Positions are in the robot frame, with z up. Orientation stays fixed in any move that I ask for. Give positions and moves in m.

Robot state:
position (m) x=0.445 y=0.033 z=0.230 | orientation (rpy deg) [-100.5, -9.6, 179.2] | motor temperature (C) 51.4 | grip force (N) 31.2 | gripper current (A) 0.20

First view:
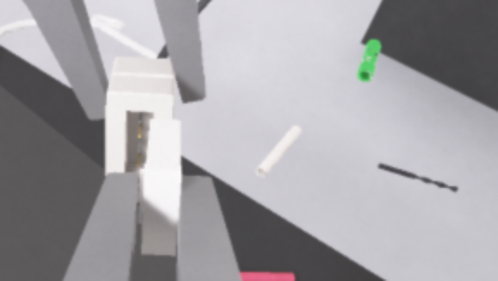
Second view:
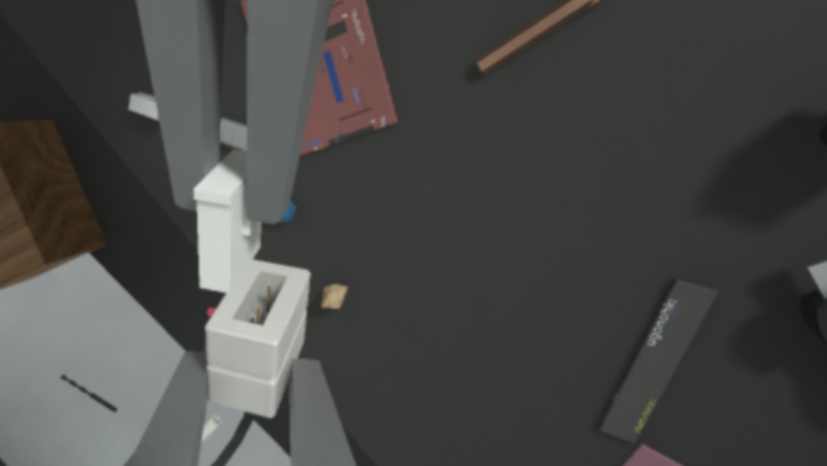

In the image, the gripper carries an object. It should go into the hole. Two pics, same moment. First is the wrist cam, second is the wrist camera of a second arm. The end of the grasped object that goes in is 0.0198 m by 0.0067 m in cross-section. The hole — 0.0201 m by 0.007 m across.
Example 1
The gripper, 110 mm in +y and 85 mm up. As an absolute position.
x=0.445 y=0.143 z=0.315
